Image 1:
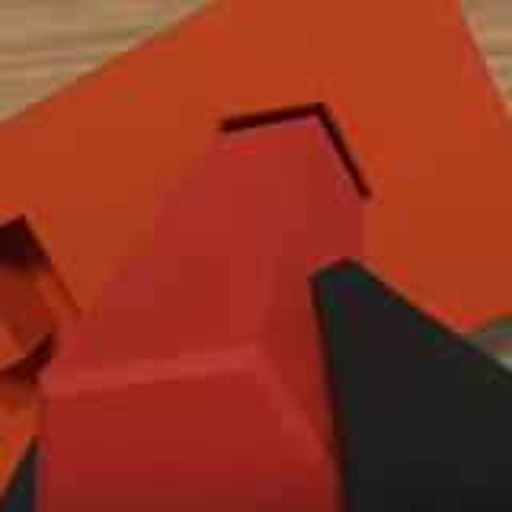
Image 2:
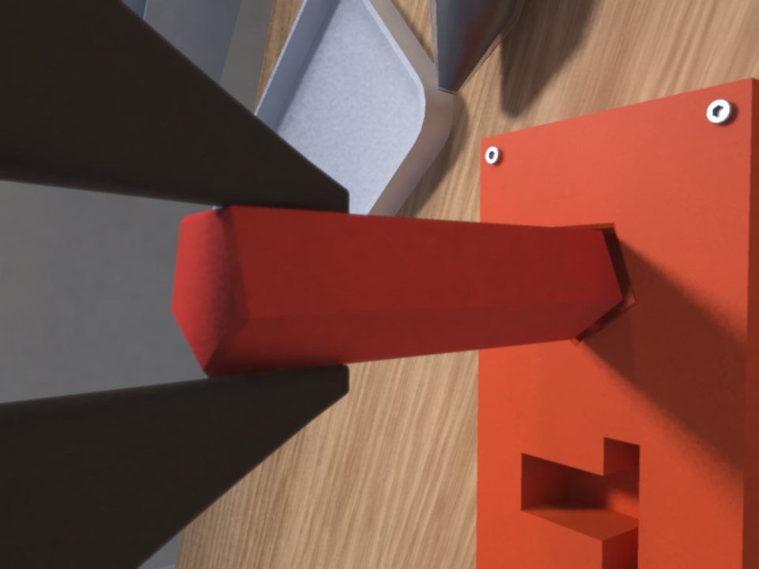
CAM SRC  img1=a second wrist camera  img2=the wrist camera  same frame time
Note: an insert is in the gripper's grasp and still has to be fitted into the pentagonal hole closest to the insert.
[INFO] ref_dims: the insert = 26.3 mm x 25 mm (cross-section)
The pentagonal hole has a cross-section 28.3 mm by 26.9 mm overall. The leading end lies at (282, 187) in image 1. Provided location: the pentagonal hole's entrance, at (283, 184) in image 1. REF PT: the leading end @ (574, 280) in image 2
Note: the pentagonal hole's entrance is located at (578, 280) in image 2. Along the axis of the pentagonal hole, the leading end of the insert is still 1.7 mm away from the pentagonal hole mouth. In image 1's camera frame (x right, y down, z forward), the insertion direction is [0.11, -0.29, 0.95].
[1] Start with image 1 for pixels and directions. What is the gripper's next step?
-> It's lined up and straight, so slide it straight in.

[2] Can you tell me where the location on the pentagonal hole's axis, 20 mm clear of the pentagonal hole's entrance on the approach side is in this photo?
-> (272, 212)

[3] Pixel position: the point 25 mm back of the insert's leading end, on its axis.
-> (268, 230)

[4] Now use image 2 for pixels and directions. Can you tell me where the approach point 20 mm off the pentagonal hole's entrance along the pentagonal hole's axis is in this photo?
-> (521, 280)

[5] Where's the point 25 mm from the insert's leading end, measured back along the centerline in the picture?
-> (503, 281)

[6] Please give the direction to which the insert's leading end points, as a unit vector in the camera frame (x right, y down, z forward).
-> [0.79, -0.02, 0.62]

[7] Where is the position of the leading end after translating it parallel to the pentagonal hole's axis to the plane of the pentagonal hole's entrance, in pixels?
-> (578, 280)

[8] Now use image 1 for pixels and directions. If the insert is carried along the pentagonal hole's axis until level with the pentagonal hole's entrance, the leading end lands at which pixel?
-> (283, 185)
